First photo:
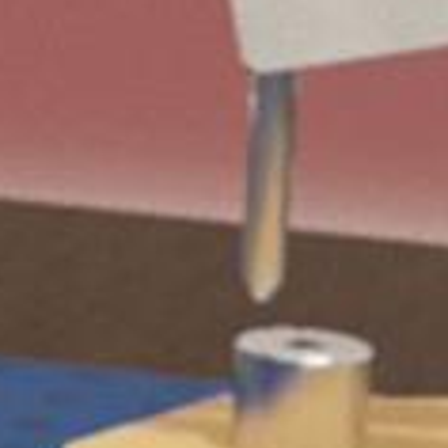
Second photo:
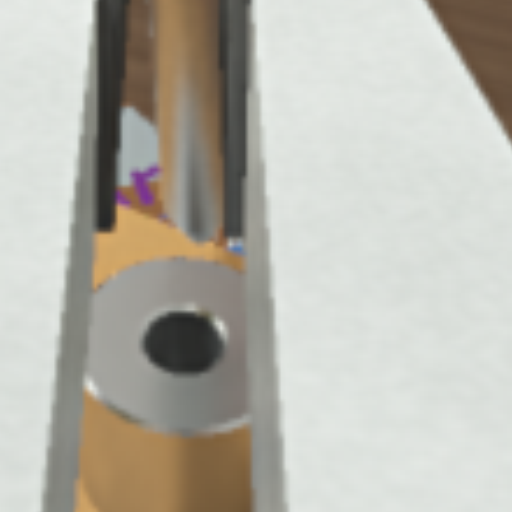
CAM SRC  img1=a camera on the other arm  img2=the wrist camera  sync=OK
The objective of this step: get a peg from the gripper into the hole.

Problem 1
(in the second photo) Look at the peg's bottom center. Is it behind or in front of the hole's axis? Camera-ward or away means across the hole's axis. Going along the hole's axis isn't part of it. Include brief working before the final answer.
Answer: The second photo: bottom at (199, 233), hole at (183, 339)
The first photo: bottom at (261, 298), hole at (305, 343)
Let g be the gap along the axis, d the offset away from the second photo's camera, and s the offset to the right in the second photo
s ≈ 1.4 mm
In the second photo it looks 8.2 mm out along the axis: 0.66 g + 0.75 d = 8.2
In the first photo it looks 5.4 mm out along the axis: 0.98 g + 0.01 d + 0.21 s = 5.4
Solving: g = 5.1 mm, d = 6.4 mm
=> behind
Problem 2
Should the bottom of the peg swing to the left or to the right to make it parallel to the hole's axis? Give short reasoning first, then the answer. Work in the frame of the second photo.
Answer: Bottom at (199, 233)
20 mm back along its center line: (188, 46)
If it were straight, that would be at (198, 48)
The difference has a component of 10.5 px to the left
At about 12.87 px/mm, that's 10.5 / 12.87 = 0.8 mm
Its top leans asin(0.8 / 20) = 2° that way, so its bottom points to the right
=> left
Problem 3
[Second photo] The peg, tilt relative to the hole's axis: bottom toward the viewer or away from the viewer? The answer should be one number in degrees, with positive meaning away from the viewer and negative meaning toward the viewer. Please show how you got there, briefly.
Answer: If it were straight, the peg would be seen about 44° from end-on
It's seen about 44° from end-on
Its top leans 44 - 44 = 0°
=> 0
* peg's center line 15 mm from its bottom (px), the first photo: (268, 185)
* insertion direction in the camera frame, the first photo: [-0.08, 0.94, 0.33]
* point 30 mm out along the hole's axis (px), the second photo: (180, 56)
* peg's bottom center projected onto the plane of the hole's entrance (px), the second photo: (199, 278)
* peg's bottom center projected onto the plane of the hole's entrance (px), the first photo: (258, 337)
